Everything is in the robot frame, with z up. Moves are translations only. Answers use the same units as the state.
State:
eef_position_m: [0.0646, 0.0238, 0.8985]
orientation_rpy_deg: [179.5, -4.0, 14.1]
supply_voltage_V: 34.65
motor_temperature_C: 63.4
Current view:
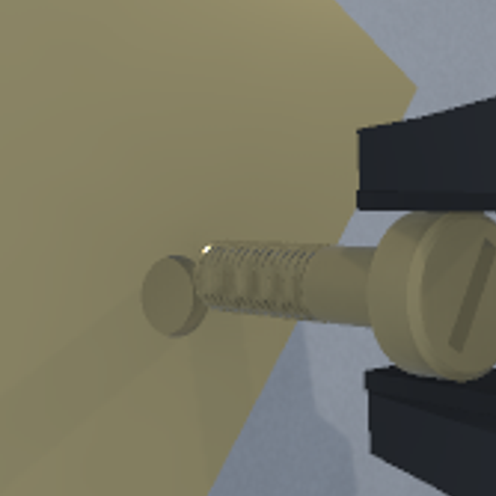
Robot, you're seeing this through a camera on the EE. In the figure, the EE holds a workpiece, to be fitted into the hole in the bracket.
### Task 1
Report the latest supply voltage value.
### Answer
34.65 V

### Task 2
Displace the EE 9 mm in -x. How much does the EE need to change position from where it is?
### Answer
[-0.0090, 0.0000, 0.0000]
